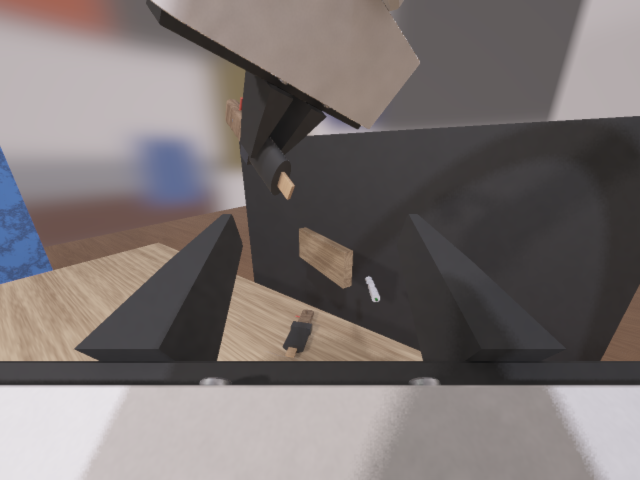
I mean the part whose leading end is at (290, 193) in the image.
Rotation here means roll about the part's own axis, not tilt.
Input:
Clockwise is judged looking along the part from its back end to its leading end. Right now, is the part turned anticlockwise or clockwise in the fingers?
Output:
Clockwise
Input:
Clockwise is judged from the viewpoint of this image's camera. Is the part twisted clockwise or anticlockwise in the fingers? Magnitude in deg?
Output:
Anticlockwise, 16°
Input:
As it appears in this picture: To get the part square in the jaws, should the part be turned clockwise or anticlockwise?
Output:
Clockwise
